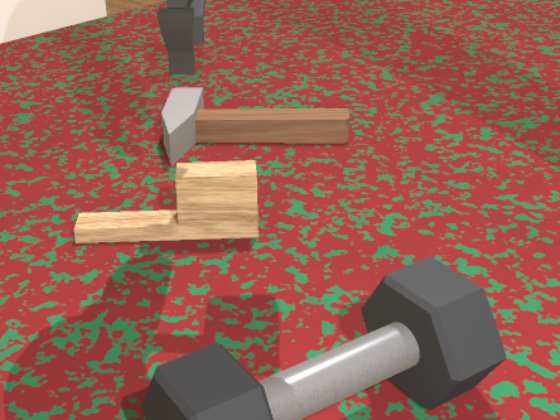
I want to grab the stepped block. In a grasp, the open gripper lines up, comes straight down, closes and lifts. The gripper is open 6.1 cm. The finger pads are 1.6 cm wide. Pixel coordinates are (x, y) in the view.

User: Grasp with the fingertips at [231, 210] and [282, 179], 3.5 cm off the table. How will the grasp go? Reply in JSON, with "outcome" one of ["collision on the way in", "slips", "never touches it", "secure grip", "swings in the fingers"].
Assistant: {"outcome": "slips"}
